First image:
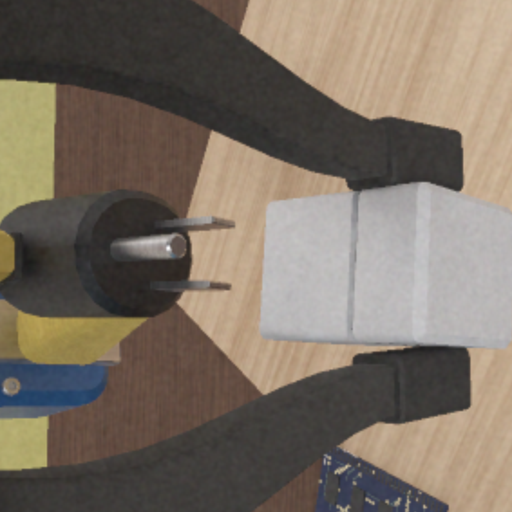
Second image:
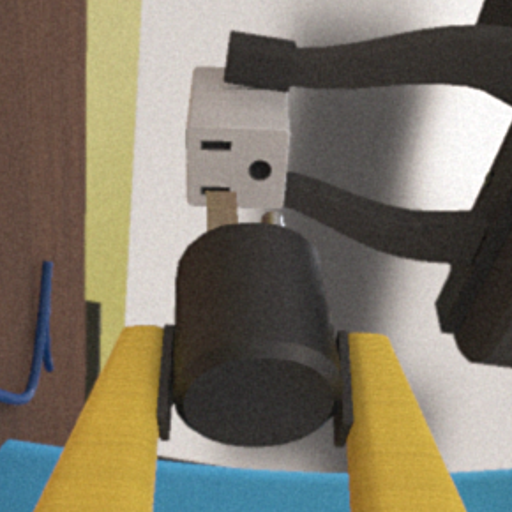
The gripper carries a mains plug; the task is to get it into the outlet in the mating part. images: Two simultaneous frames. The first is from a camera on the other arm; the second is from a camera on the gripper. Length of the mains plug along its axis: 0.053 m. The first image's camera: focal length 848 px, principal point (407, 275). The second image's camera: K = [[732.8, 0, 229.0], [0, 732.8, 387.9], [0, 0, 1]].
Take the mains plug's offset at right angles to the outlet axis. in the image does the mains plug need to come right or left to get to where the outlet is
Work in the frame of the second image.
left
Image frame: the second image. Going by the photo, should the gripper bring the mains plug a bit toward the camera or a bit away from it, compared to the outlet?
A bit away from the camera, 6.0 mm.
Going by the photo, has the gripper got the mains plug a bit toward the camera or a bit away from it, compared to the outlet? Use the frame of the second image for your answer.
A bit toward the camera, 6.0 mm.
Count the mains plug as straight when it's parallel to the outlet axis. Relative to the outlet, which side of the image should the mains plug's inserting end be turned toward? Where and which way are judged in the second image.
Right
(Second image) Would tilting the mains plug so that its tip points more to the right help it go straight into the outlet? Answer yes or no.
yes
